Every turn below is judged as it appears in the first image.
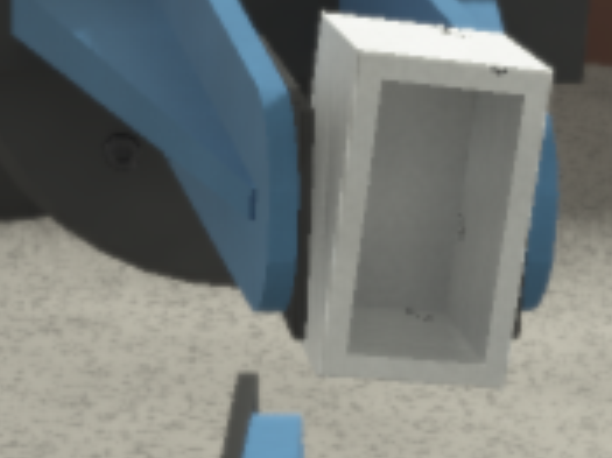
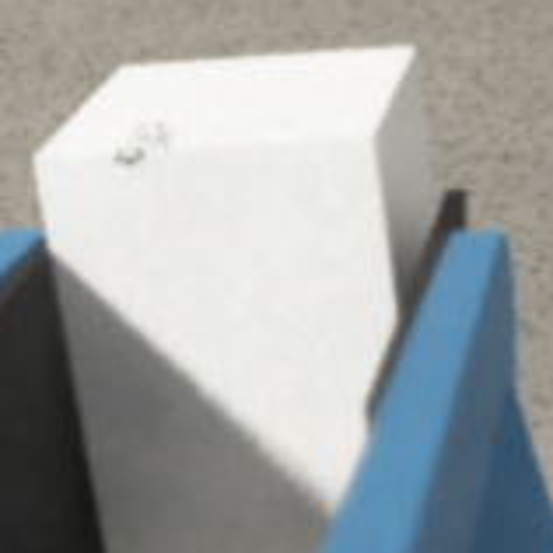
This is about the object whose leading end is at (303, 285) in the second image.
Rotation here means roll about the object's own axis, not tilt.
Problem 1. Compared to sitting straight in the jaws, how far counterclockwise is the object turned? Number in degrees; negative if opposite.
-5
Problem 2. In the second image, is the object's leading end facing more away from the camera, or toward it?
Away
